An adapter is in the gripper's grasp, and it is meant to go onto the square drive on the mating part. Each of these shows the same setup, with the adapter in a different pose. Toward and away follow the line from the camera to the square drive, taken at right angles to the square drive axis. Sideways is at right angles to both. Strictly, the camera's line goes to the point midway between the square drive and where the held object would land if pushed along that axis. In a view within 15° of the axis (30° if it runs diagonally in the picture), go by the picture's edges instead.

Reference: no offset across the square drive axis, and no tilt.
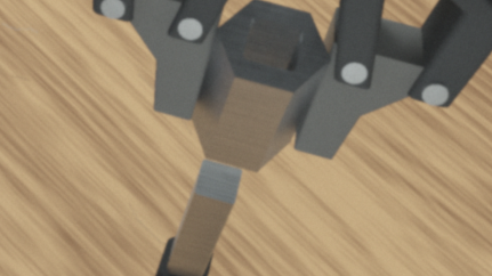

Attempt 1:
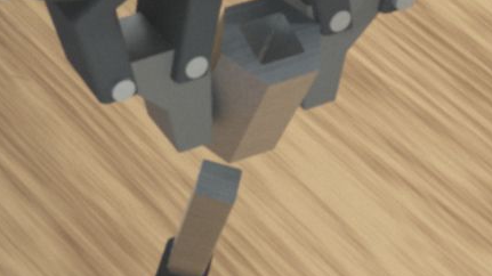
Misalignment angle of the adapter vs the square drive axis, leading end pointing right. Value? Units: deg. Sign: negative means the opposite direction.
-2.7
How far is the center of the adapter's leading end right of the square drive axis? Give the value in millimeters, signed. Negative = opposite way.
-2.2
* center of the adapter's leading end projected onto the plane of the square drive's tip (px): [214, 165]

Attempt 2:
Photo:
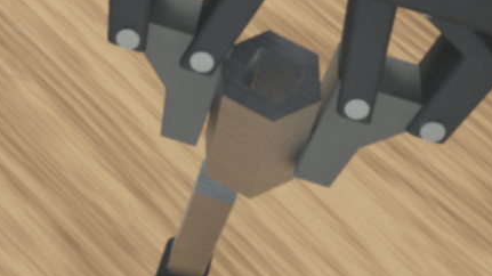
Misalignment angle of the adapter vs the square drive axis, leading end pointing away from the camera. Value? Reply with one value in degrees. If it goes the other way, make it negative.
0.0
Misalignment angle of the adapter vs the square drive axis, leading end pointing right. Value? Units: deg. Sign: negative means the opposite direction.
3.9
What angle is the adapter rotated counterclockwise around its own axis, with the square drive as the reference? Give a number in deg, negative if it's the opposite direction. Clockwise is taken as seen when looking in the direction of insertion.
-17.8
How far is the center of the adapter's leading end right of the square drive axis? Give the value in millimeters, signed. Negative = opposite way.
3.9
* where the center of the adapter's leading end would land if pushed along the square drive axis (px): [235, 185]

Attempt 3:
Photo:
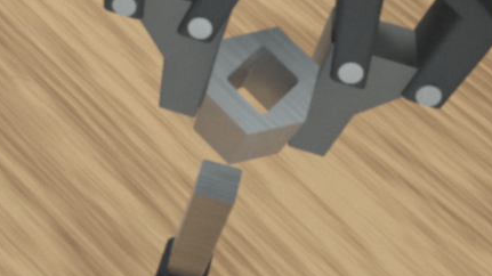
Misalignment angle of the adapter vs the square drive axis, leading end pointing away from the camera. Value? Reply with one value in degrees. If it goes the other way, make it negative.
18.3
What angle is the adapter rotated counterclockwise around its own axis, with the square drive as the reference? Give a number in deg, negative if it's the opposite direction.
-30.6
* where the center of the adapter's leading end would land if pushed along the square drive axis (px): [223, 165]

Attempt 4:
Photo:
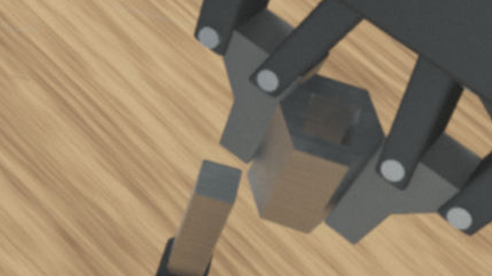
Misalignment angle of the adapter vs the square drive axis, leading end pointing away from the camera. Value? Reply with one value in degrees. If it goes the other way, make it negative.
0.0
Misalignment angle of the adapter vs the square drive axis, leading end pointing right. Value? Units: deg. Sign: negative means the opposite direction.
0.0
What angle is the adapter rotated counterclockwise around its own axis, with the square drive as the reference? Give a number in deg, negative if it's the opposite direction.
-3.1
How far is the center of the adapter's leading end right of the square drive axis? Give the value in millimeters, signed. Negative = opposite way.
15.9
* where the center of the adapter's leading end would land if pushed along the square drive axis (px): [285, 205]

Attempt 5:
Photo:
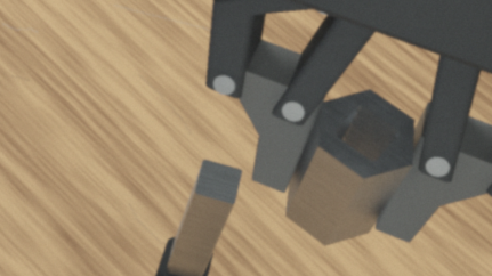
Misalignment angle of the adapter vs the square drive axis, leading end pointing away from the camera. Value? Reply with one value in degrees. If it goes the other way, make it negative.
-0.5
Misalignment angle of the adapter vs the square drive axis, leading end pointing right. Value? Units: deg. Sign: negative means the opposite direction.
1.6
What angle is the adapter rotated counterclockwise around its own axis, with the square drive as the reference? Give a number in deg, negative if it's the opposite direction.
-25.7
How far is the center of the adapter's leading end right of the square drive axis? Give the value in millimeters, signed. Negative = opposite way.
24.2
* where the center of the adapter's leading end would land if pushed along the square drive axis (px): [326, 208]

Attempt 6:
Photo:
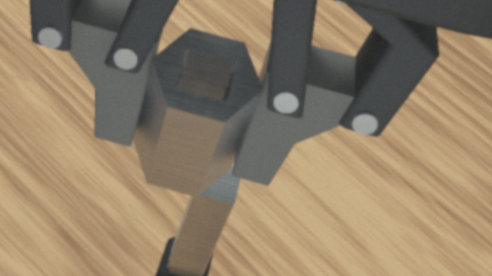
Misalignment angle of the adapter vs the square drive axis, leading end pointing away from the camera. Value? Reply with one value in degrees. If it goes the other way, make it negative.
0.0
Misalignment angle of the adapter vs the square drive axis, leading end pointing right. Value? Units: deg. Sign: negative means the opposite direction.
0.0
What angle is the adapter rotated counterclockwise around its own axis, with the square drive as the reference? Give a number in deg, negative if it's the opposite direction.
0.0
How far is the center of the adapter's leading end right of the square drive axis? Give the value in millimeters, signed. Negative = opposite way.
-9.7
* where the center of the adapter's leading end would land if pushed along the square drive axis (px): [169, 191]

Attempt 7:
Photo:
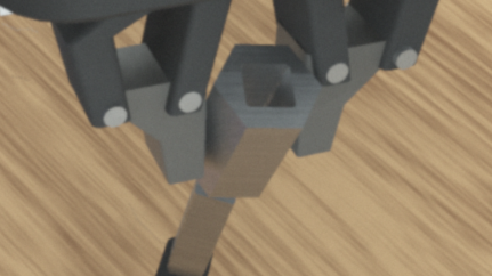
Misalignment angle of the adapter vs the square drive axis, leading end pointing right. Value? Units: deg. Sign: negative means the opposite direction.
-3.2
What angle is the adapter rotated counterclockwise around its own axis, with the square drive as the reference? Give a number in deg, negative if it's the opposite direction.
18.8
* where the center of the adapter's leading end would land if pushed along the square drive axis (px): [217, 186]
